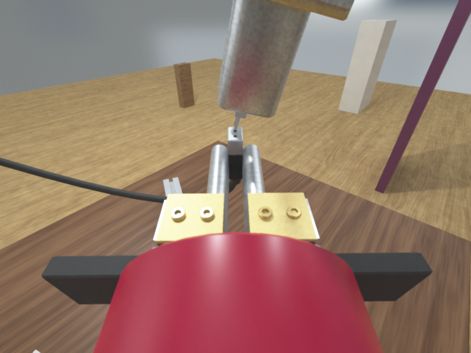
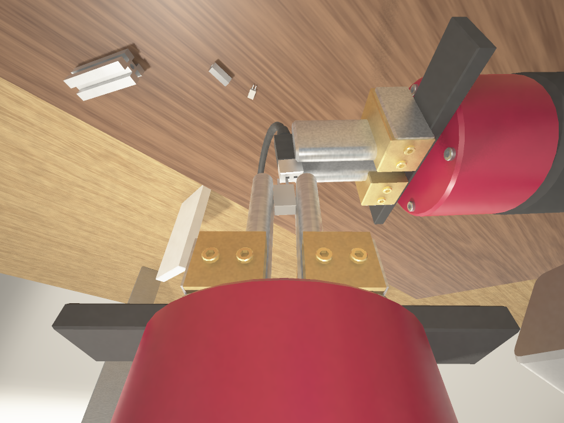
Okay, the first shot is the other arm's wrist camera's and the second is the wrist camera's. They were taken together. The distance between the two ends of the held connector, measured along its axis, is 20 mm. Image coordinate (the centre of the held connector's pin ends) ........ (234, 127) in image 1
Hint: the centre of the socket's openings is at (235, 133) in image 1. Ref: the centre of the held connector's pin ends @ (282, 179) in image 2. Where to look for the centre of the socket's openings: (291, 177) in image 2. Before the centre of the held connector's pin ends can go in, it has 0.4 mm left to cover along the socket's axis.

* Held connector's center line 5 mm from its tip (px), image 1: (238, 116)
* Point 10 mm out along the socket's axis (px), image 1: (234, 112)
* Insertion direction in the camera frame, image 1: [0.01, 0.68, 0.73]
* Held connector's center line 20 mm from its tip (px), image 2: (285, 210)
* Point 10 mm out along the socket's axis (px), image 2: (295, 196)
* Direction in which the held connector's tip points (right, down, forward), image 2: [-0.05, -0.64, 0.76]
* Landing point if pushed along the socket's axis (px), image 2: (282, 178)
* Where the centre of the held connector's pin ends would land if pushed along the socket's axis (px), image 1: (234, 127)
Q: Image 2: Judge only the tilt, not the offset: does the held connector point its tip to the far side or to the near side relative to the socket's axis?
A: Far side
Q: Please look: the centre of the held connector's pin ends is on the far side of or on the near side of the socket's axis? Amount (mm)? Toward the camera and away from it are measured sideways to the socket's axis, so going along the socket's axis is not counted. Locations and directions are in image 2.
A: Near side, 0.6 mm
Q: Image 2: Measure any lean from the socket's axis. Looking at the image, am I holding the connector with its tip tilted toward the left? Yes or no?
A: No
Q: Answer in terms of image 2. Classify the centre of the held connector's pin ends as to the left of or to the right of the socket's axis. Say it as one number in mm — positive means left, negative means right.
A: 3.9
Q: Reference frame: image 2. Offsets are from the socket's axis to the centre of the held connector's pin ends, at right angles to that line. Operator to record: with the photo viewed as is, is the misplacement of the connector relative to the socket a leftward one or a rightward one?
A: Leftward
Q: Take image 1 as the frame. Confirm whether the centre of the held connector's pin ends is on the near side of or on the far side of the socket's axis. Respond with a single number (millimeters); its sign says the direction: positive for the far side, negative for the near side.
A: 3.9
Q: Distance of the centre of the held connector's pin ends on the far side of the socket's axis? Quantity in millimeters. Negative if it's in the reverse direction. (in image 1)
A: 3.9
